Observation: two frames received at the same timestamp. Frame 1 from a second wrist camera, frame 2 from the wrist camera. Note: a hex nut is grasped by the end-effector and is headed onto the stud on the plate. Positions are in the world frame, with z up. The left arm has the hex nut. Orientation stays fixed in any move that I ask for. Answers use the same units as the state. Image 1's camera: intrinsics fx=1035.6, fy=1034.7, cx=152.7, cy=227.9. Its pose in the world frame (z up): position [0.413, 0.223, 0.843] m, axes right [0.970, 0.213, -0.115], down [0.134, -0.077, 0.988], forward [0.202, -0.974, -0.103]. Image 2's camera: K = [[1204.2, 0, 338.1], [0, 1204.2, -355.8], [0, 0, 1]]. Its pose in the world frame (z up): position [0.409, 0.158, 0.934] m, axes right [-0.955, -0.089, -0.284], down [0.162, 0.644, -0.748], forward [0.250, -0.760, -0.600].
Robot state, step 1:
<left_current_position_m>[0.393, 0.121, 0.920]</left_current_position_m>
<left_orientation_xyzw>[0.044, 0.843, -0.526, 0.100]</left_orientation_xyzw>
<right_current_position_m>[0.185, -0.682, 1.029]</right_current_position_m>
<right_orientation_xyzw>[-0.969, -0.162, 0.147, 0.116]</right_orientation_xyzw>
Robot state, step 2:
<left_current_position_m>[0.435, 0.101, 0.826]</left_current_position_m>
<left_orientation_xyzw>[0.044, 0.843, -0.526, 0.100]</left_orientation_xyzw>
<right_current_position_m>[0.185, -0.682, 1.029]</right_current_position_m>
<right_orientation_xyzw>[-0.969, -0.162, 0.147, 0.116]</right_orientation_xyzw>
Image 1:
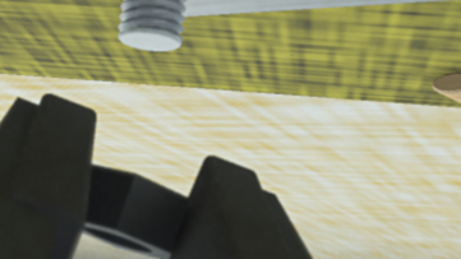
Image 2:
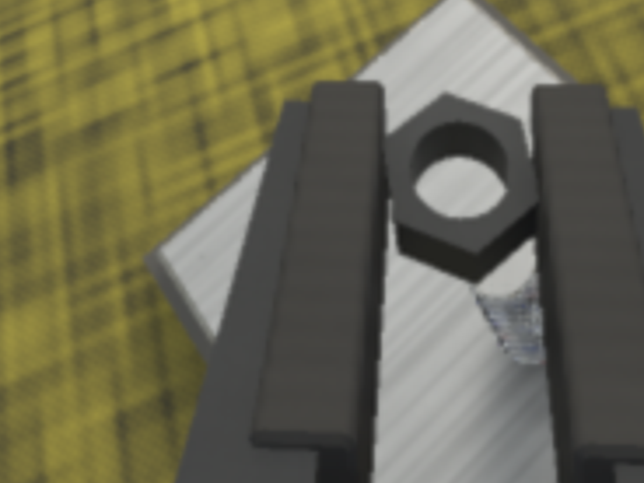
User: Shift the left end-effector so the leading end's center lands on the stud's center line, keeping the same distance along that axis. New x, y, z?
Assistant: [0.435, 0.098, 0.826]
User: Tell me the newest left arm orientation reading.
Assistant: [0.044, 0.843, -0.526, 0.100]
